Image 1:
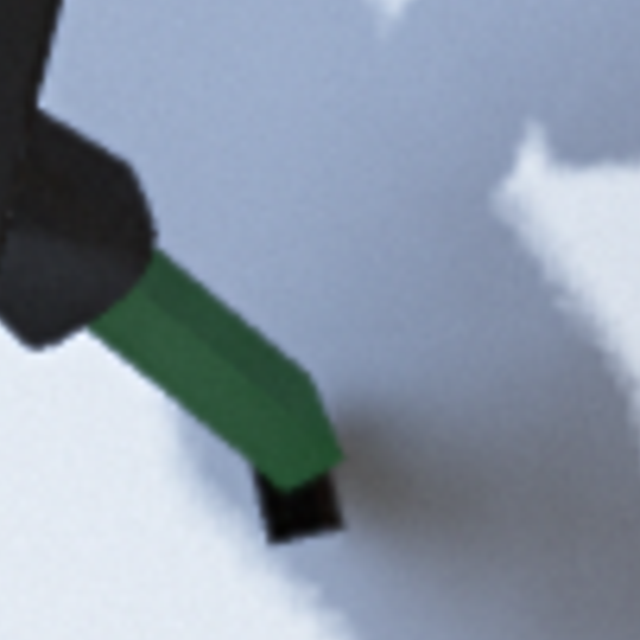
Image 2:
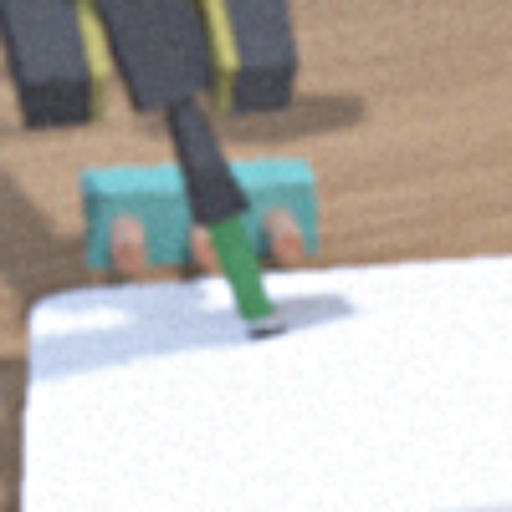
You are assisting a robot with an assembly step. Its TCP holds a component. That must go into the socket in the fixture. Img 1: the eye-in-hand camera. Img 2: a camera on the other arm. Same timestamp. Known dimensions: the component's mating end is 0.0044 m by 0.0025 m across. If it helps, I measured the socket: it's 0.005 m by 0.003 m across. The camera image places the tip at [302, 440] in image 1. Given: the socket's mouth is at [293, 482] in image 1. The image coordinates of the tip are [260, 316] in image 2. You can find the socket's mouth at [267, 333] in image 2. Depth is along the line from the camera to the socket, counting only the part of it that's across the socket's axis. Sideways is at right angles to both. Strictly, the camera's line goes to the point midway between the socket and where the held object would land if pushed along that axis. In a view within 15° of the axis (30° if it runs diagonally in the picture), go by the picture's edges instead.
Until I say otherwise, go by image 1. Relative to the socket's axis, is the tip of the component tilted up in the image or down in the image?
down

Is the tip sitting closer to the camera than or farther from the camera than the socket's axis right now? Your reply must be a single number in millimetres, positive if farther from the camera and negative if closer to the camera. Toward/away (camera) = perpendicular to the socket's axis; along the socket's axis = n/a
-0.9

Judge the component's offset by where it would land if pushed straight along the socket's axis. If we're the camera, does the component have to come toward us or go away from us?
away from us

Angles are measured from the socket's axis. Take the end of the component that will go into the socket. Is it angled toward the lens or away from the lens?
Toward the lens

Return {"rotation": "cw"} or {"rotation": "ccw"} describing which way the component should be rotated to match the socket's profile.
{"rotation": "cw"}

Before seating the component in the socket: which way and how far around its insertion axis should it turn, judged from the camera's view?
clockwise 14°

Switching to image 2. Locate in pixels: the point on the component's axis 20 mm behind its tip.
[201, 161]

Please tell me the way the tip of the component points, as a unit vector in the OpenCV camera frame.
[0.26, 0.85, 0.46]

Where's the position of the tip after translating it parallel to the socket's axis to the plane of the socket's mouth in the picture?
[261, 329]

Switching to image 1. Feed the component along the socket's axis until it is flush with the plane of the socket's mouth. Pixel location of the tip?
[328, 450]

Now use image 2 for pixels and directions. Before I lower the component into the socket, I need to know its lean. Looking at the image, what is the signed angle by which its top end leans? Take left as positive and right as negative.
16°
